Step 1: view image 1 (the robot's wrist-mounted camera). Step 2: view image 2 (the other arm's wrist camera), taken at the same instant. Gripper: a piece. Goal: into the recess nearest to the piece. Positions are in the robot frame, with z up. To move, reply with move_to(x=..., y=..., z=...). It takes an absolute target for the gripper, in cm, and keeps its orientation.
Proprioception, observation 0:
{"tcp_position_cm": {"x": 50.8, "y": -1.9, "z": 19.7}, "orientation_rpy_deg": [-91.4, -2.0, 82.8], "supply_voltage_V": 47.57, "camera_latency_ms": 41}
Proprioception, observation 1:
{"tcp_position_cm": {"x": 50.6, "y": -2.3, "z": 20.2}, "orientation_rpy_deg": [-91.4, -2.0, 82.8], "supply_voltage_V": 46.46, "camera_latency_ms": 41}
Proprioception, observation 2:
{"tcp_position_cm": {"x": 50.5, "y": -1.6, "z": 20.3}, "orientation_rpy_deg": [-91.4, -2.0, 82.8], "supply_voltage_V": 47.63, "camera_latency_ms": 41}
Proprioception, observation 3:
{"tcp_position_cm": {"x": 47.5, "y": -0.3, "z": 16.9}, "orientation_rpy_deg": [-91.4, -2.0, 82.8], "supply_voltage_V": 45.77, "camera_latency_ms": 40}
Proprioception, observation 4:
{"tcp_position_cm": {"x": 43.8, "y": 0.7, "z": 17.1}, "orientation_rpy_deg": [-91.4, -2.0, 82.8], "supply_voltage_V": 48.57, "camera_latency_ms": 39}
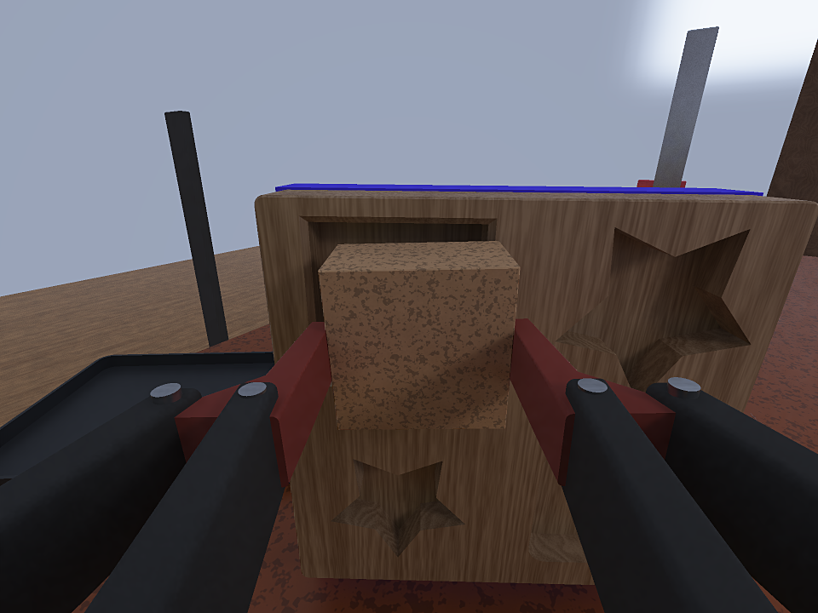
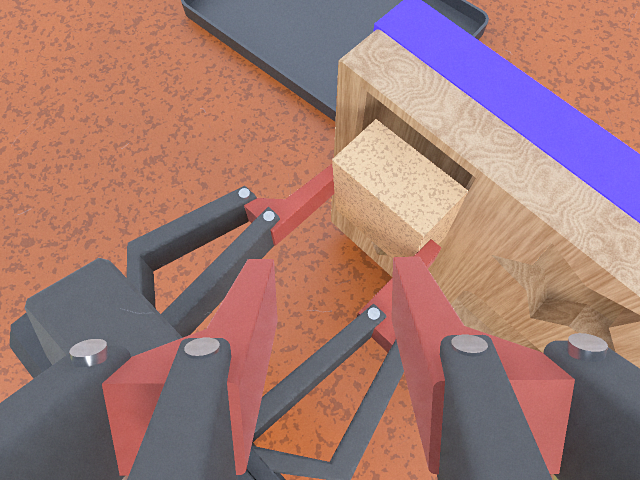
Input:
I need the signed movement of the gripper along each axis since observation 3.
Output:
{"x": -3.7, "y": 1.0, "z": 0.2}

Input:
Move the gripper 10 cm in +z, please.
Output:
move_to(x=43.8, y=0.7, z=27.1)

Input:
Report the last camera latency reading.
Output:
39 ms
